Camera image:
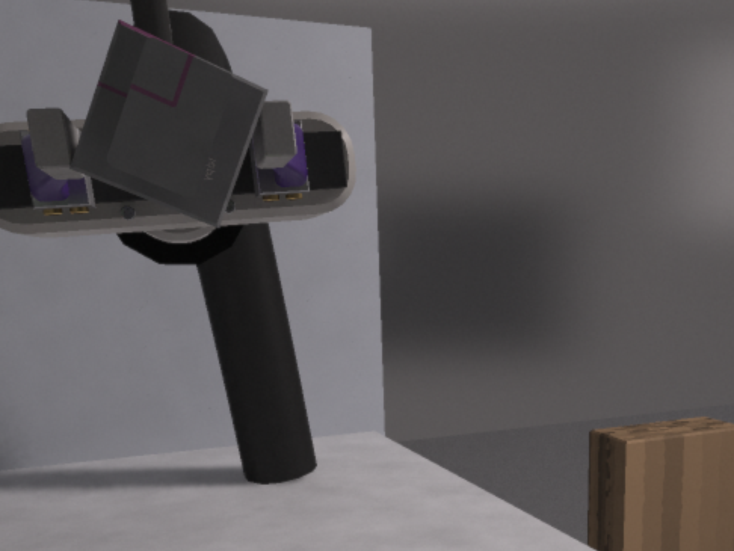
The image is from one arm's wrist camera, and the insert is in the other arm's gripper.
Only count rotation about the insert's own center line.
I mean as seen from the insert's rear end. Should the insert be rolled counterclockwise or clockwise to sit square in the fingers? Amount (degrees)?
27° clockwise
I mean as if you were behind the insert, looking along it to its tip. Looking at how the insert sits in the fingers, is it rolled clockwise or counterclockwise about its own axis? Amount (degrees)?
27° counterclockwise
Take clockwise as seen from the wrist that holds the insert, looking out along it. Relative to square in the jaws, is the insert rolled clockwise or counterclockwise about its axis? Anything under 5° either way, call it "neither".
counterclockwise
